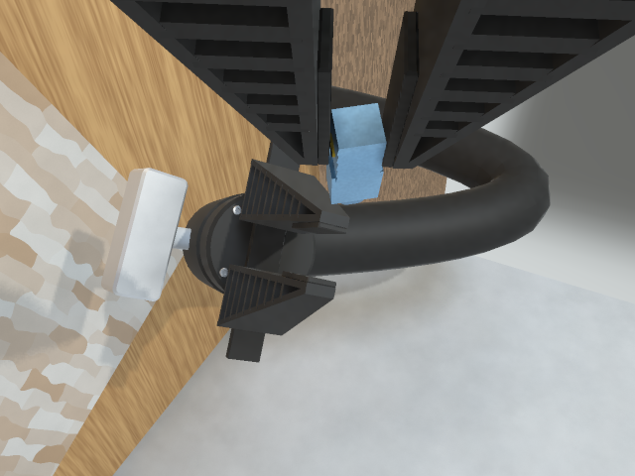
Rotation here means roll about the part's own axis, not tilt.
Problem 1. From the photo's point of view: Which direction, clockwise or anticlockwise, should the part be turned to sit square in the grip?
Clockwise
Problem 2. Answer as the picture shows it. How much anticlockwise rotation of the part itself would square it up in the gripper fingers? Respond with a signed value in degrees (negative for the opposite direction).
-11.3
